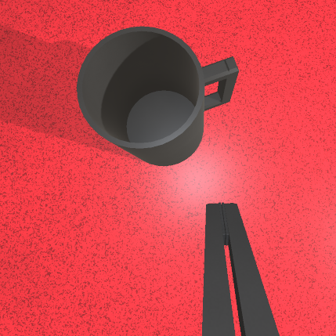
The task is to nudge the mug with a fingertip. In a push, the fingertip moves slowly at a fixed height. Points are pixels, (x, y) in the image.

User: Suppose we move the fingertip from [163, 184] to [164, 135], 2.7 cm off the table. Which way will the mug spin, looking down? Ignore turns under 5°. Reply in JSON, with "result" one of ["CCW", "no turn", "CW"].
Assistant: {"result": "no turn"}
